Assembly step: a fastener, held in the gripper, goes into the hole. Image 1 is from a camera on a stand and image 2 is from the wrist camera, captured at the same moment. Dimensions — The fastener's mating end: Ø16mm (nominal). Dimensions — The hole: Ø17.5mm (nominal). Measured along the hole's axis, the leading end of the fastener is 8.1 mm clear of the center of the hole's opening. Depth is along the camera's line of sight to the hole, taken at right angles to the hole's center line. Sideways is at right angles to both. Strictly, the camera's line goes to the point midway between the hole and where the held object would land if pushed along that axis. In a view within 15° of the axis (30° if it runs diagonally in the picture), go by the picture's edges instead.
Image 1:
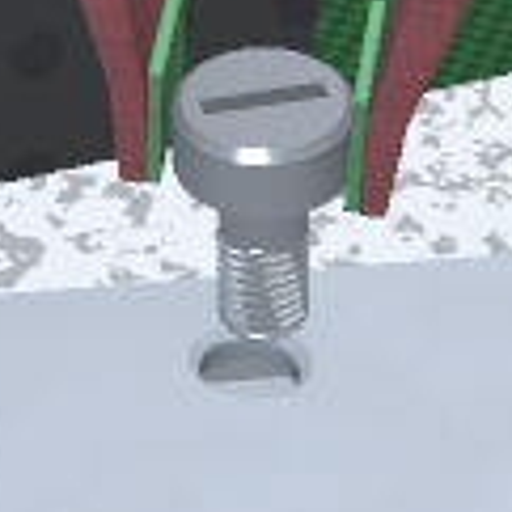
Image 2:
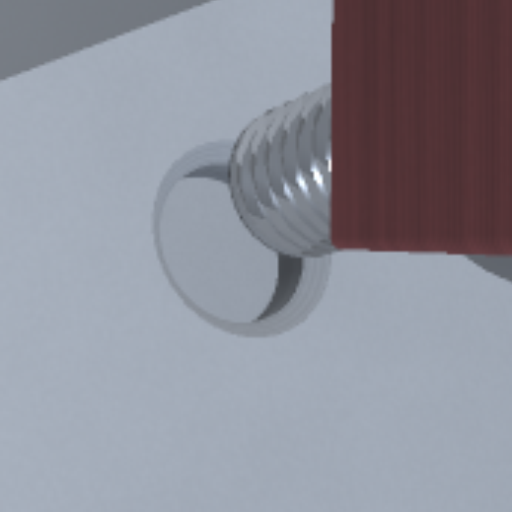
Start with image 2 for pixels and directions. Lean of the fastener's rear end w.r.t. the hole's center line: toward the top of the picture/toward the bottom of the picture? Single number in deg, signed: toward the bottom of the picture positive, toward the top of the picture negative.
5

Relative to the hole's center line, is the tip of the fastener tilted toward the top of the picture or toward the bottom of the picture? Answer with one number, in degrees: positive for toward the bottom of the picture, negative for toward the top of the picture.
-5

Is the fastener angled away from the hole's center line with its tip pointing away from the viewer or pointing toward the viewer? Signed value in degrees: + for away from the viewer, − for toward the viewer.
5

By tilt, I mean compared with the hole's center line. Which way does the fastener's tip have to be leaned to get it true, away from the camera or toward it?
Toward

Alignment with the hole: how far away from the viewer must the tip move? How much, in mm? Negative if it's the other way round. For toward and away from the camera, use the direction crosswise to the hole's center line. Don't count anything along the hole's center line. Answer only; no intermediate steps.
-3

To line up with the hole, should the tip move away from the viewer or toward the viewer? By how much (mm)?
toward, 3 mm
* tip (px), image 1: [263, 312]
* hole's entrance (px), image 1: [249, 360]
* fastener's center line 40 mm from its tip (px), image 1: [263, 133]
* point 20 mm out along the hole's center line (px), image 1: [256, 267]
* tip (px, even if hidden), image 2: [293, 183]
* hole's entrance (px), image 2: [243, 237]
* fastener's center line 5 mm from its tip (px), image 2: [323, 173]
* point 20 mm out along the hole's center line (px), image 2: [364, 181]
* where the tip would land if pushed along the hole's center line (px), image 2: [249, 205]
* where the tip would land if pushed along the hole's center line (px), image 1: [260, 349]
